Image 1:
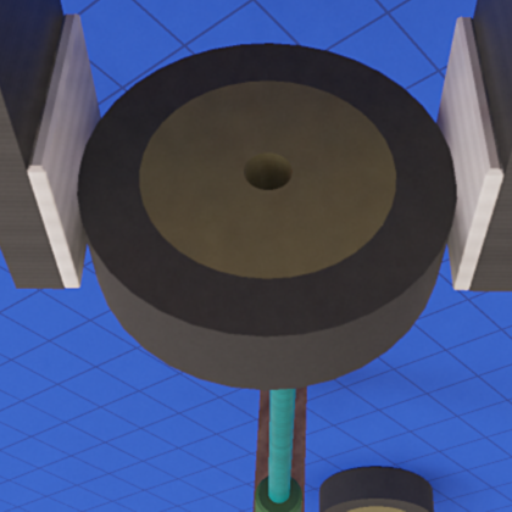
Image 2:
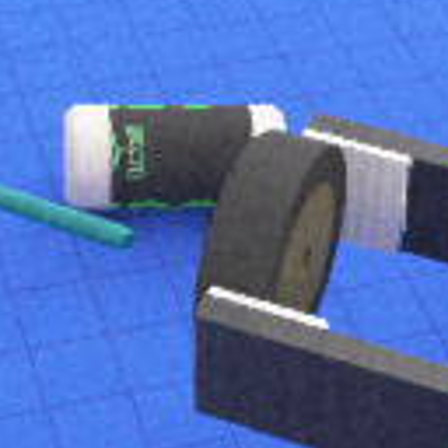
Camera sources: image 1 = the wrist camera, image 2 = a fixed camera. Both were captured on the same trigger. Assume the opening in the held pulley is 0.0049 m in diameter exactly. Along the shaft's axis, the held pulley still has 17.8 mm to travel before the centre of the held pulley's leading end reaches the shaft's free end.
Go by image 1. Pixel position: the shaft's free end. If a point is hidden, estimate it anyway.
[286, 294]
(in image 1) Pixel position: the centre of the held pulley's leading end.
[267, 237]
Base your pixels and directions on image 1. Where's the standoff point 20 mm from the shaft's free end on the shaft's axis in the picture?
[290, 191]
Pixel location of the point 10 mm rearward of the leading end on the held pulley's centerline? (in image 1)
[268, 179]
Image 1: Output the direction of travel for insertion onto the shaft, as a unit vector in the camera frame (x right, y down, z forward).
[-0.02, 0.64, 0.76]
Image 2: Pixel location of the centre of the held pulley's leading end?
[239, 243]
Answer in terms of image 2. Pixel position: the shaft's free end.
[130, 241]
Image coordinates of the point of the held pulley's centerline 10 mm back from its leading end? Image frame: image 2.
[298, 259]
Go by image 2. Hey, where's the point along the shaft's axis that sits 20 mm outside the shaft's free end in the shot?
[244, 279]
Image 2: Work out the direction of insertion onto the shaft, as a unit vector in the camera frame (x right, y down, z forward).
[-0.93, -0.29, 0.23]
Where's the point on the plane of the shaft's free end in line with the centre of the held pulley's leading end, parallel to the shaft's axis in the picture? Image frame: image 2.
[137, 209]
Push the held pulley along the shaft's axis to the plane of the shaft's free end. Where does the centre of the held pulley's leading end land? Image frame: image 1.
[266, 326]
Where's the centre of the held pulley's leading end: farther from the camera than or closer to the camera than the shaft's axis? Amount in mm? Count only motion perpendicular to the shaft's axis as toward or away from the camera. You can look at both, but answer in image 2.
Closer, 1.8 mm
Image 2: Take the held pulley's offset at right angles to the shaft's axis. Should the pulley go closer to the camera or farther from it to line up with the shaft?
Farther
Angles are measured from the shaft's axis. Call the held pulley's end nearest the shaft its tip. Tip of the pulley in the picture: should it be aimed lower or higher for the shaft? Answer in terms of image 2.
higher
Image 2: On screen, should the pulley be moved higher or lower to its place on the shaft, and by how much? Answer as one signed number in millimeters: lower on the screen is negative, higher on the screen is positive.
-5.2 mm
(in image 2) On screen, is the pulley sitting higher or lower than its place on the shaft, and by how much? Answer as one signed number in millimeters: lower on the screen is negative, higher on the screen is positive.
+5.2 mm
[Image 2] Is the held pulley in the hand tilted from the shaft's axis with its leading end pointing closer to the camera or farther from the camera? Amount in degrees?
Farther, 2 degrees
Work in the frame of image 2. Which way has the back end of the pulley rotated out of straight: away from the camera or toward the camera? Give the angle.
Toward the camera, 2°
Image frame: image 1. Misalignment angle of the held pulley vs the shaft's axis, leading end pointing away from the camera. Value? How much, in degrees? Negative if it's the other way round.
3
